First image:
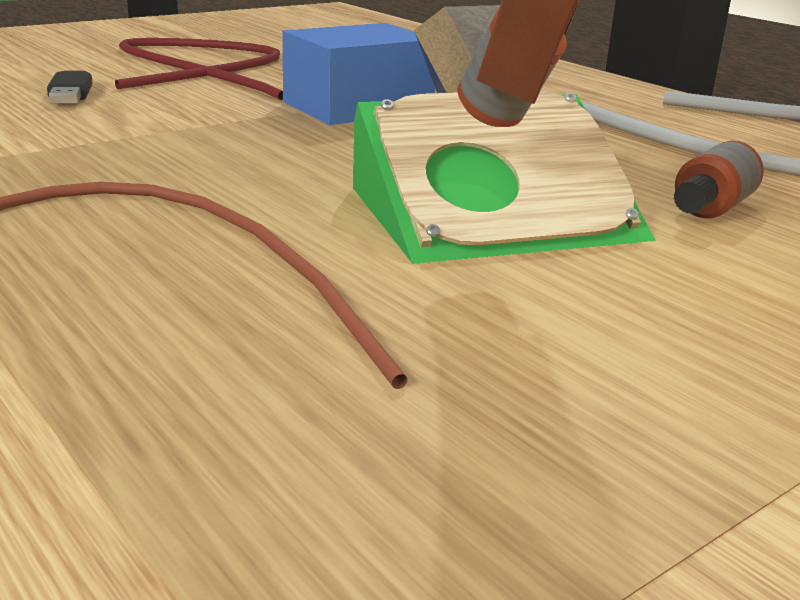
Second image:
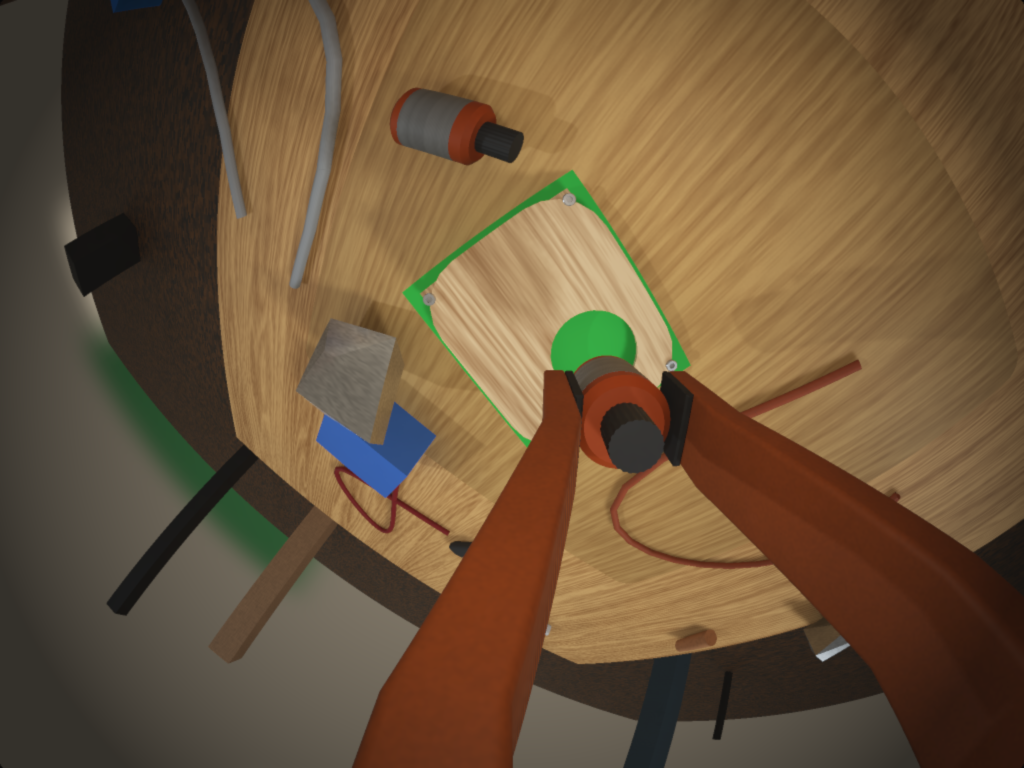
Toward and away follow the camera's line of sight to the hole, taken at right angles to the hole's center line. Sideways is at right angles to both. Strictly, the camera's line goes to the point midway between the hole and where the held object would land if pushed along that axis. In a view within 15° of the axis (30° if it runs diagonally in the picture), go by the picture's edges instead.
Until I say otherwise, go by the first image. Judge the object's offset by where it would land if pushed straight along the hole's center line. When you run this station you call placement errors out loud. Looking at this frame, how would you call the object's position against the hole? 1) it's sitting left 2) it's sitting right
1

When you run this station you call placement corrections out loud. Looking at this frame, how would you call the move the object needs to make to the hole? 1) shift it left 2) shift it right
2

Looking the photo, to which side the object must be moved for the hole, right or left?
Right

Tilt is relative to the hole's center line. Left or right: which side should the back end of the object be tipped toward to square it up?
Left

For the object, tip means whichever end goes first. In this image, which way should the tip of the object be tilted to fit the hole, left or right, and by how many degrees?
Right, 9 degrees

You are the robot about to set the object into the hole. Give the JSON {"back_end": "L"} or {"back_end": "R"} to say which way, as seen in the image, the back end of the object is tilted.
{"back_end": "R"}

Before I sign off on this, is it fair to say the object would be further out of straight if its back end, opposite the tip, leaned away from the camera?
Yes

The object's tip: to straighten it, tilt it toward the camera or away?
Away, by 4°.

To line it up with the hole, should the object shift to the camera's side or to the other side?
the camera's side
